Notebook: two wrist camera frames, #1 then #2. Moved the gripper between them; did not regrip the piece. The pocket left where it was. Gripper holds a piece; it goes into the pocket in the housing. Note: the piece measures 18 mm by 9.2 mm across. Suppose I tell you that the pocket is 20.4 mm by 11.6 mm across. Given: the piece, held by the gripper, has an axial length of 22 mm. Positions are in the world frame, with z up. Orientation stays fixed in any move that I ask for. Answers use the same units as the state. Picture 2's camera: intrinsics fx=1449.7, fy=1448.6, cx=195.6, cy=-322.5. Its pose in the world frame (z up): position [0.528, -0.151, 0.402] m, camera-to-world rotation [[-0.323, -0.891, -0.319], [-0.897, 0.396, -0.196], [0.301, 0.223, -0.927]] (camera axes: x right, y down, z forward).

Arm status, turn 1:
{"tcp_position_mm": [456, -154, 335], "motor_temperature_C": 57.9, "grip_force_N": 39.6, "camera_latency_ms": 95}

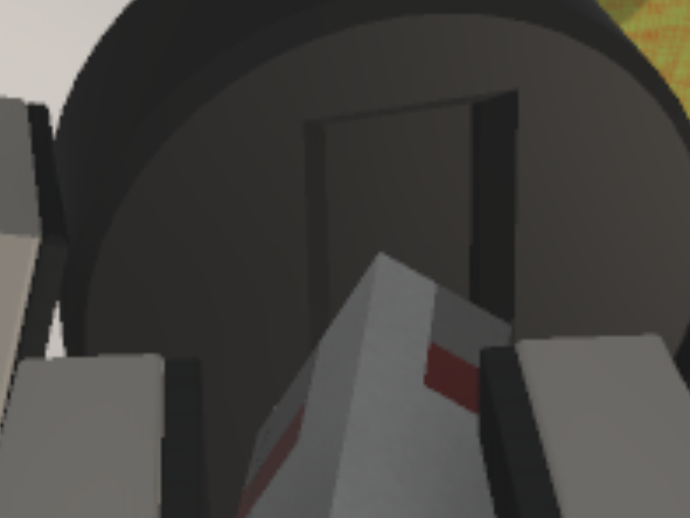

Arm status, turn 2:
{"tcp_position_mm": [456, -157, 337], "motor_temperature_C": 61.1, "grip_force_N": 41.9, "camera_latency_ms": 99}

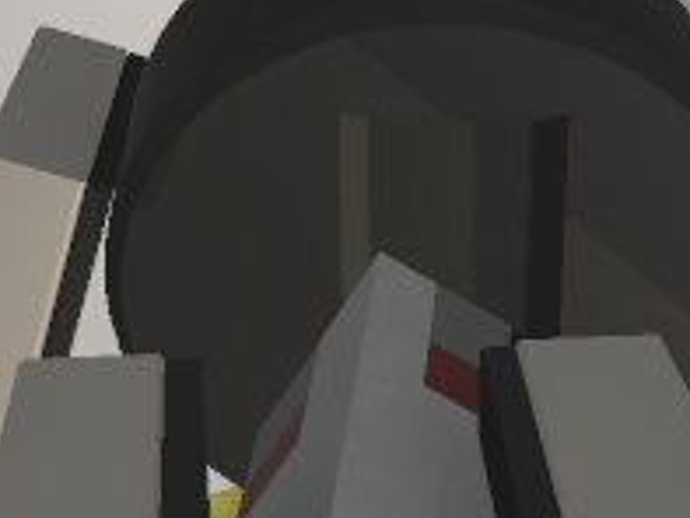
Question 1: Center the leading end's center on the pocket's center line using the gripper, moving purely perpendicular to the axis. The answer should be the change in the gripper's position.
[-1, -5, 2]
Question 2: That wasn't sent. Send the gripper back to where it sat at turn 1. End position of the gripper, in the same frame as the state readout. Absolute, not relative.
[456, -154, 335]
